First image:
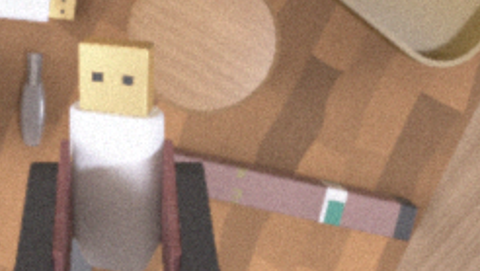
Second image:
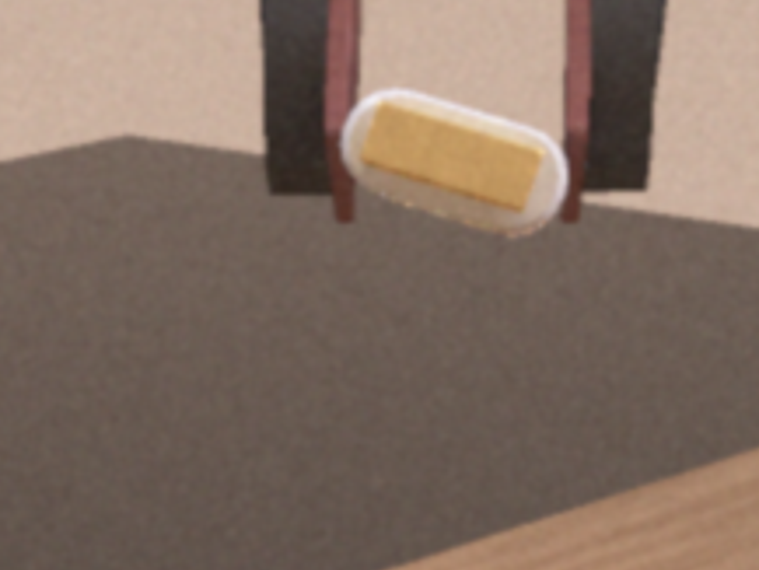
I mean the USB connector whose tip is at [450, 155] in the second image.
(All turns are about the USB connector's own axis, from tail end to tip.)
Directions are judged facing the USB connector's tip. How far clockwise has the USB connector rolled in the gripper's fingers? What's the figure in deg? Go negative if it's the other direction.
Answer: 17.8

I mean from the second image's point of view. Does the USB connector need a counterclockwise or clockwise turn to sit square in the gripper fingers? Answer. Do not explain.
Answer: Counterclockwise

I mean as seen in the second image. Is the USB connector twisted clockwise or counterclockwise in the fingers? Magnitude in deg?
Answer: Clockwise, 17.8 degrees
